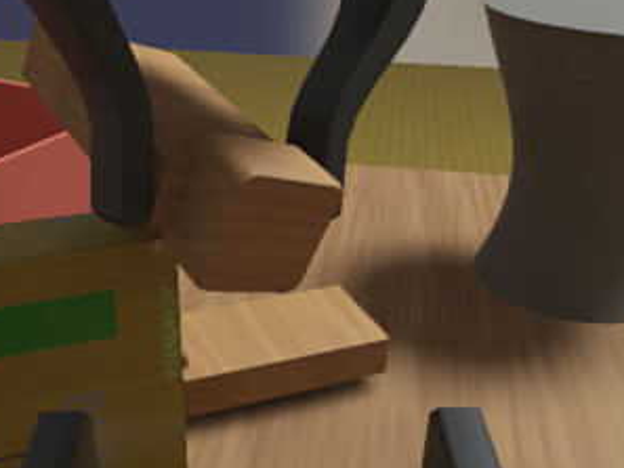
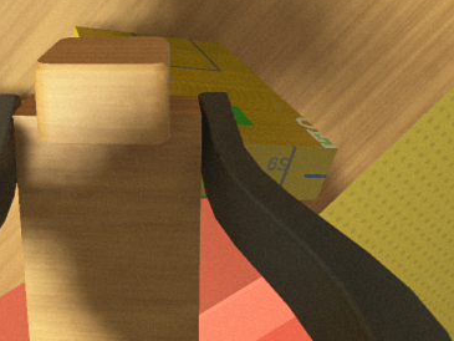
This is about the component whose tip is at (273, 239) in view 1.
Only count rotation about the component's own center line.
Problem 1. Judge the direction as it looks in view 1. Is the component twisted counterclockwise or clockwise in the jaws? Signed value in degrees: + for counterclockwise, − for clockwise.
-7

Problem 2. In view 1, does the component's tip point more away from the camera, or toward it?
toward
